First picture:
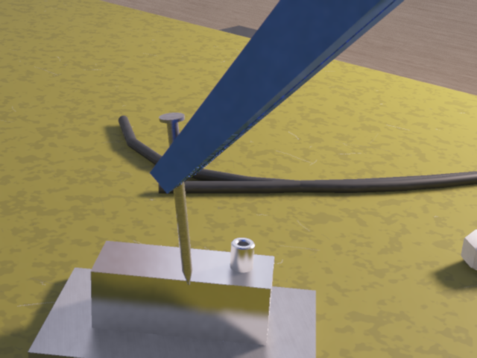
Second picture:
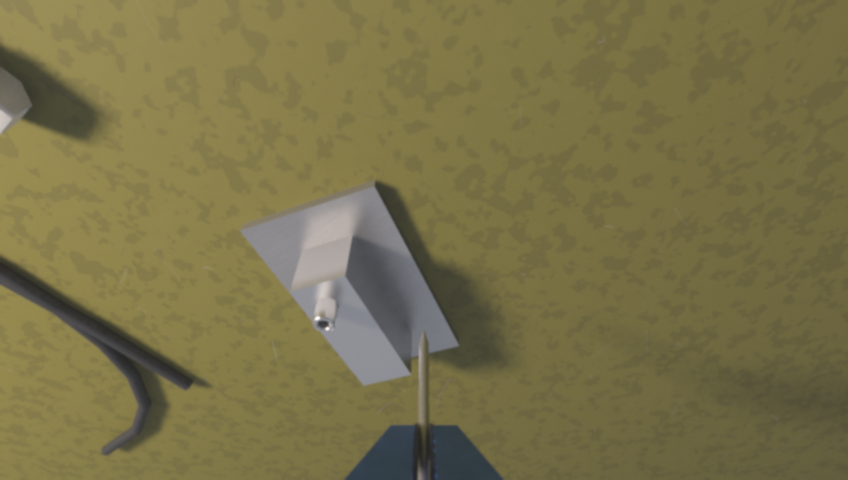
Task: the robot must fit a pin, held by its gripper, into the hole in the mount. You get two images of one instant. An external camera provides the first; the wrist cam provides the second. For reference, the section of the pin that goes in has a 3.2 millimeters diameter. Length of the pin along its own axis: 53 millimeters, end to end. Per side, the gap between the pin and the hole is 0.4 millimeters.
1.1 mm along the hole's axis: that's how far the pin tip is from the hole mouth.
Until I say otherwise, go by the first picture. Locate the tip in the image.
(188, 284)

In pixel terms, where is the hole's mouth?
(243, 242)

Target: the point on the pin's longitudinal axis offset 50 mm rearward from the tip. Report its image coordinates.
(172, 125)

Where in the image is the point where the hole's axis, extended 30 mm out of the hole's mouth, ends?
(248, 160)

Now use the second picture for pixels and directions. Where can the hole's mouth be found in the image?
(323, 325)

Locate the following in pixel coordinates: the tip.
(423, 330)

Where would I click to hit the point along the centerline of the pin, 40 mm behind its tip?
(424, 450)

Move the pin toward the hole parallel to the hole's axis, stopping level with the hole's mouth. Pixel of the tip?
(423, 328)

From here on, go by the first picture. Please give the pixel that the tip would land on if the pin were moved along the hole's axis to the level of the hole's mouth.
(188, 287)

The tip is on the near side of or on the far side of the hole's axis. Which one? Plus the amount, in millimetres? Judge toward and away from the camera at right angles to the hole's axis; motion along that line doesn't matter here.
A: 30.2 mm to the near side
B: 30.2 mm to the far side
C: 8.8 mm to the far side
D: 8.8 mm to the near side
A

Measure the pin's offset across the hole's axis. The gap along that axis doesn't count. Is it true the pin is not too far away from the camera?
Yes

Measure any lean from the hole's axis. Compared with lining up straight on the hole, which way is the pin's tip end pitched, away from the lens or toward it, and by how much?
Toward the lens, 3.4°

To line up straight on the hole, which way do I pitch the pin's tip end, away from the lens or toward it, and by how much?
Away from the lens, 3.4°

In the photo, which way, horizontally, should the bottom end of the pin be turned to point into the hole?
Left

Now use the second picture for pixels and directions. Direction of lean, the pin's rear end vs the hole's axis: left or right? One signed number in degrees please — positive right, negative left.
+1.1

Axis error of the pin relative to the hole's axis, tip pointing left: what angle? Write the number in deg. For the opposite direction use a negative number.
+1.1
